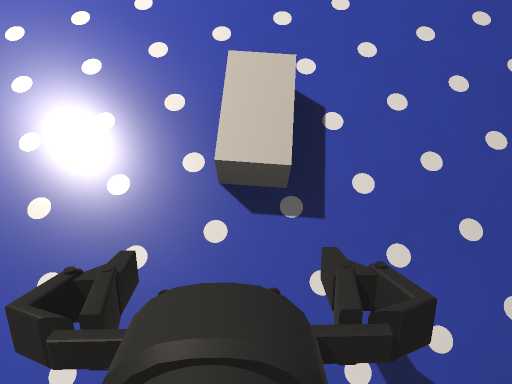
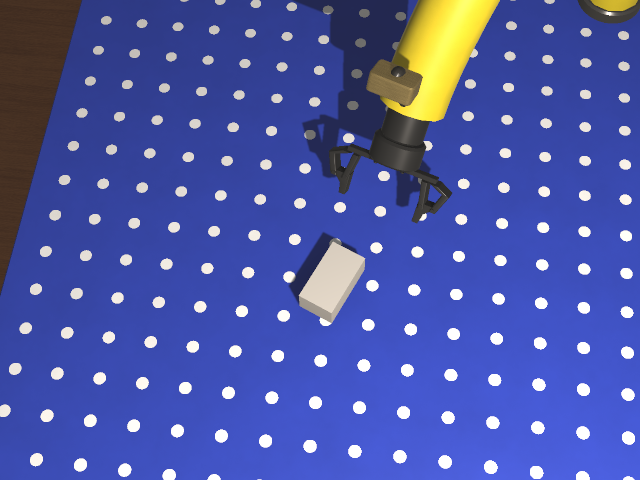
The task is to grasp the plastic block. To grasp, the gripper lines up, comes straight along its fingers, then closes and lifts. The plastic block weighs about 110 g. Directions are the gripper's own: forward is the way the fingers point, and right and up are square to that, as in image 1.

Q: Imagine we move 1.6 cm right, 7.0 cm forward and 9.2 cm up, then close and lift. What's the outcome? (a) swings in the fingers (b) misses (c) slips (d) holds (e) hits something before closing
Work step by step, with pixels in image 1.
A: Open fingertips: (181, 65) and (332, 63)
Their height above the table: 5.5 cm
Way in: clear.
Between the pads: nothing. They close 2.0 cm short of it.
Answer: b

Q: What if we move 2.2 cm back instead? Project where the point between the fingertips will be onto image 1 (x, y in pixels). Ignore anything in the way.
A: (227, 290)
